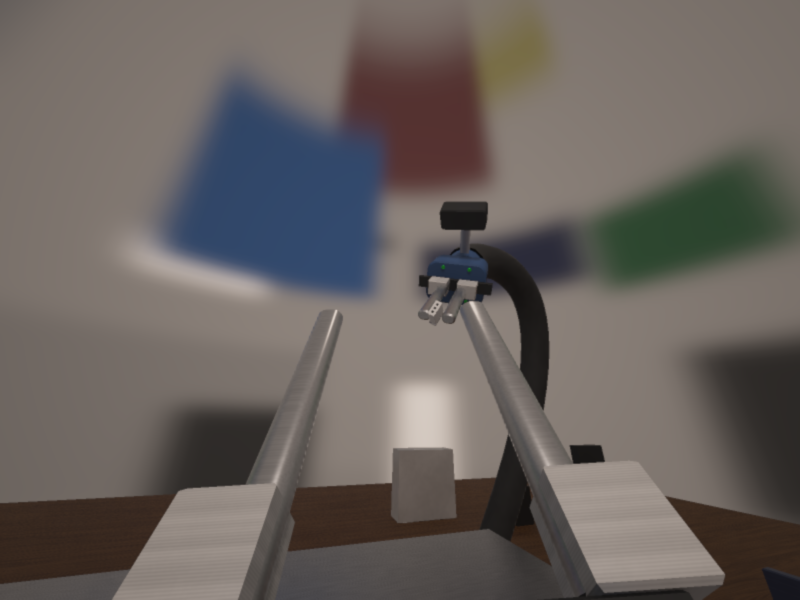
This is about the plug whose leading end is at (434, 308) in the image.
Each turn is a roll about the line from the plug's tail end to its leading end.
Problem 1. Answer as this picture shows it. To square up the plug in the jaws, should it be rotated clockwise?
No
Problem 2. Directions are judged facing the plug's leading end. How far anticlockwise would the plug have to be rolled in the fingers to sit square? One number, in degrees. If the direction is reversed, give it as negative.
19
